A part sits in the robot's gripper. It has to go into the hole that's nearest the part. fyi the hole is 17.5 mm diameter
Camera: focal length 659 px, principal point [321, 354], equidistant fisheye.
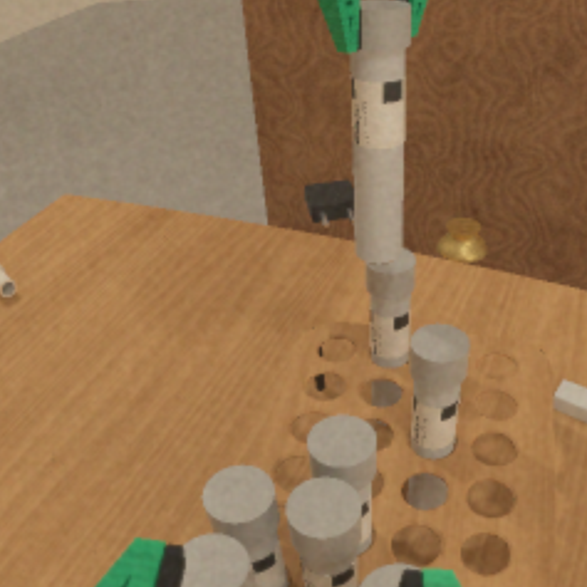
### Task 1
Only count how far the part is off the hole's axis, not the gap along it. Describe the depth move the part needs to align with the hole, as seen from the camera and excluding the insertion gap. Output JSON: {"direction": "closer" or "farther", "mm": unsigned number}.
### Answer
{"direction": "closer", "mm": 4.3}
